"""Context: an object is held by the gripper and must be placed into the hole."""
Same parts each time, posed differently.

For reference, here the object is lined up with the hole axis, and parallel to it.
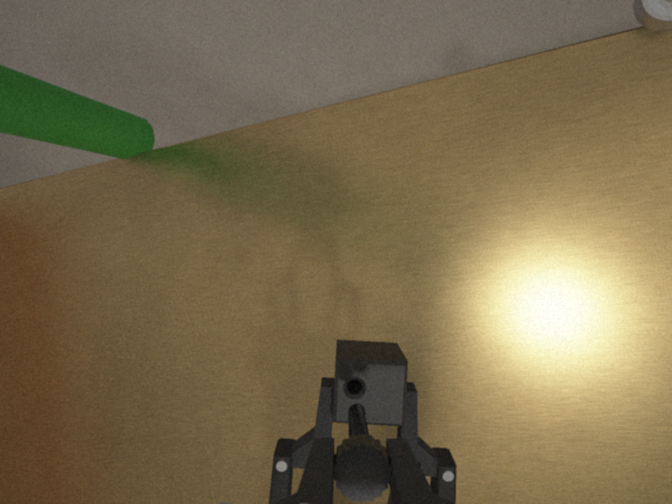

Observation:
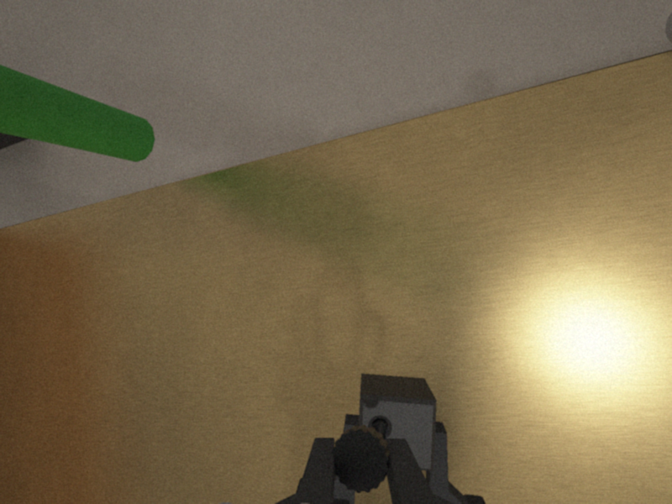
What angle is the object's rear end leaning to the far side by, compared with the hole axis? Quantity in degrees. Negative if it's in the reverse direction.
-11.3
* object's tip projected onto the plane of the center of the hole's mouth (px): (379,412)

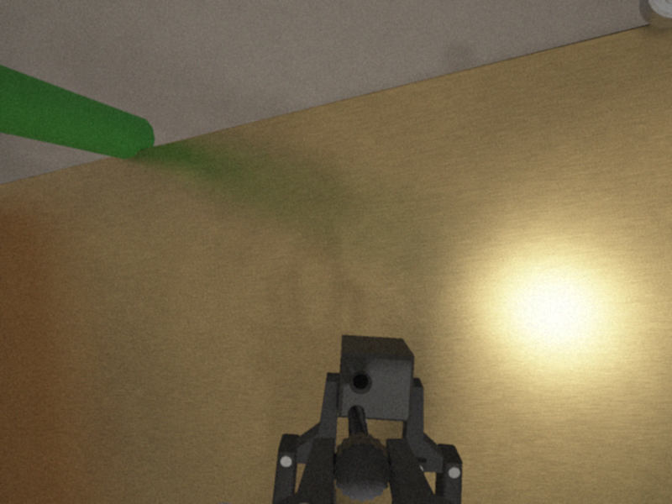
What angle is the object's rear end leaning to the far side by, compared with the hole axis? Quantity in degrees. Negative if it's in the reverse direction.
-1.3
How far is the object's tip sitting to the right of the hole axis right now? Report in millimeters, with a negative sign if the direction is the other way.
-3
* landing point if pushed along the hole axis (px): (354,390)

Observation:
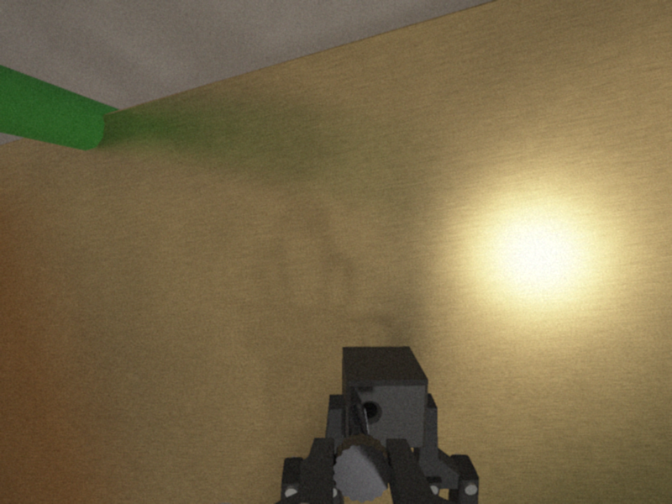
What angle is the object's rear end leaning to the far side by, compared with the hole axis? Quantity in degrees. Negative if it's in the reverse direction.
-8.2
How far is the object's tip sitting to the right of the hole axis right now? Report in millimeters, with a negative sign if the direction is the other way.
-4
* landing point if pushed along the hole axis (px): (355,405)

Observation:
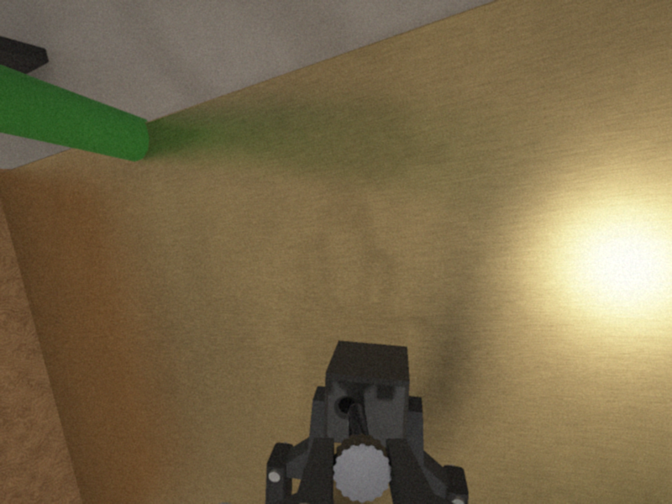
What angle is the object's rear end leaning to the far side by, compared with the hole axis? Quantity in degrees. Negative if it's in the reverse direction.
-9.6
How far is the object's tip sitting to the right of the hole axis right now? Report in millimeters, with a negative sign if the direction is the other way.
4
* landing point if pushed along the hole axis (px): (357,408)

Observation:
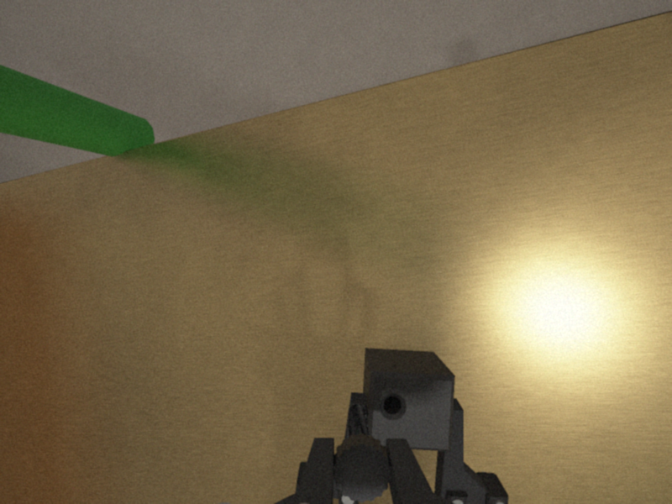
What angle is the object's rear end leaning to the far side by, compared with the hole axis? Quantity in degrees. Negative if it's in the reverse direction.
0.0
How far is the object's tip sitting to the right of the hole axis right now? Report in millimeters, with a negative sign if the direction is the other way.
-12
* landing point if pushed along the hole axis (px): (356,411)

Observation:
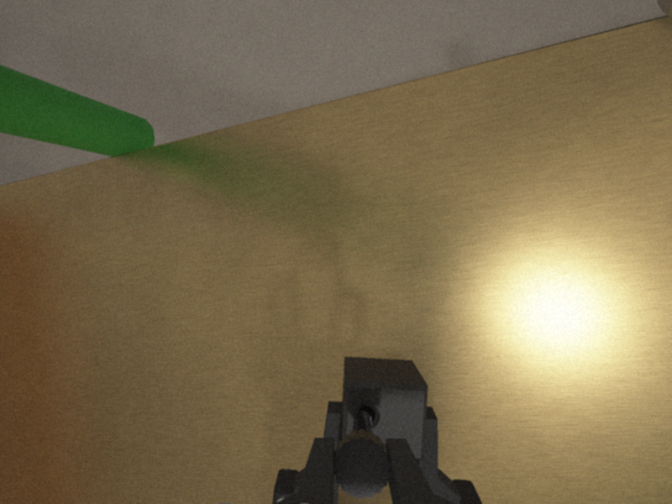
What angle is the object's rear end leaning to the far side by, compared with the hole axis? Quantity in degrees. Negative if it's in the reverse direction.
-6.8
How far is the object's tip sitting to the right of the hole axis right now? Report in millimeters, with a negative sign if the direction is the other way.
-2
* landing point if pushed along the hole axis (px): (362,416)

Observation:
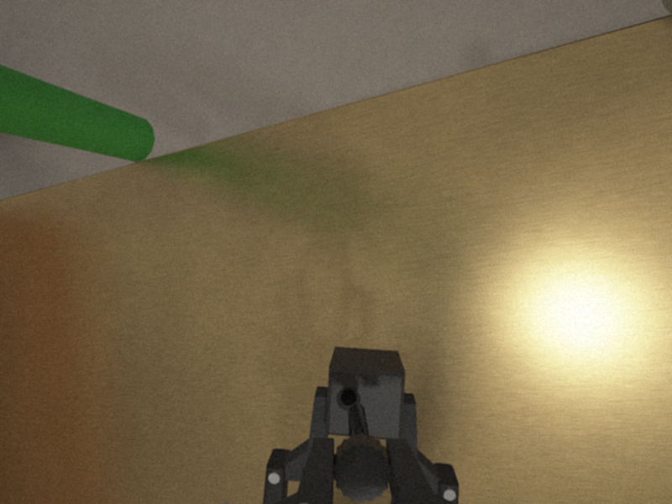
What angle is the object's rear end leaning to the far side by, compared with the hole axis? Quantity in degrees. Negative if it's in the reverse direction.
0.2
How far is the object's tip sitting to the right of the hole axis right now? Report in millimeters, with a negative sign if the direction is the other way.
3
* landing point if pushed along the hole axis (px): (357,395)
